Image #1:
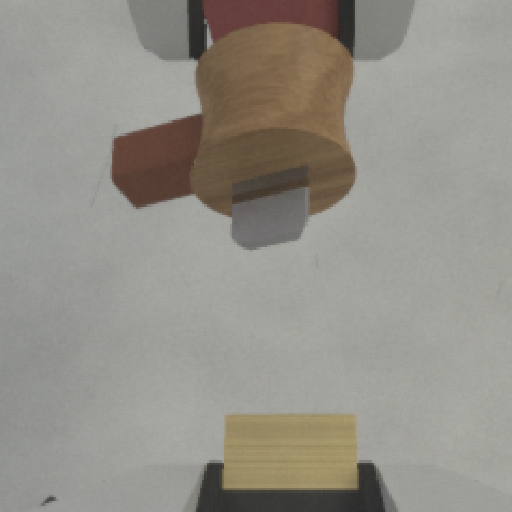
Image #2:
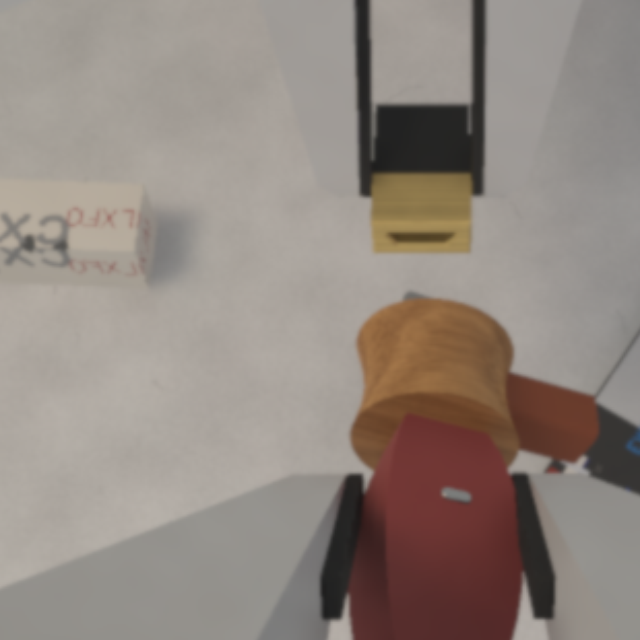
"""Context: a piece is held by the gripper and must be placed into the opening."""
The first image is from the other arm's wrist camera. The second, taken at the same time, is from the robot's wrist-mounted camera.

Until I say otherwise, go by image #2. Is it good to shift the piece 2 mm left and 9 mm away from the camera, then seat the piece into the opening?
Not yet. Swing the piece's tail end 7 degrees away from the camera, pivoting on its tip. Roll it 22 degrees counterclockwise, as seen from its tail end. Then make that move, and slide it straight in.

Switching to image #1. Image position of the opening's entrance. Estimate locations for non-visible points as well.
[290, 428]

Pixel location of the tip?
[272, 241]

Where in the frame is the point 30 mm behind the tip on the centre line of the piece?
[274, 28]

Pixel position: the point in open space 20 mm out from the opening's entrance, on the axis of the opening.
[290, 282]

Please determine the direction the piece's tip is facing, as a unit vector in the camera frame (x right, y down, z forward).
[0.00, 0.94, -0.34]

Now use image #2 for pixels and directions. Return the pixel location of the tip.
[435, 303]

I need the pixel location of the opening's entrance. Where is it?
[421, 239]

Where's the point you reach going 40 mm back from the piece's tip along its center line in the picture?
[434, 576]

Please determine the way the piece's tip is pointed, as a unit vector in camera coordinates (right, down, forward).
[0.01, -0.81, 0.58]

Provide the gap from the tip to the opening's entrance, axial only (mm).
19 mm

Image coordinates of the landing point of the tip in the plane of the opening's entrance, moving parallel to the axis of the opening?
[435, 193]

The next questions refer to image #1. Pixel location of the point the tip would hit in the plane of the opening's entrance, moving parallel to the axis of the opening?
[270, 385]

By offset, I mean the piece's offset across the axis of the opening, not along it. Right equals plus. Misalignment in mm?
-2 mm
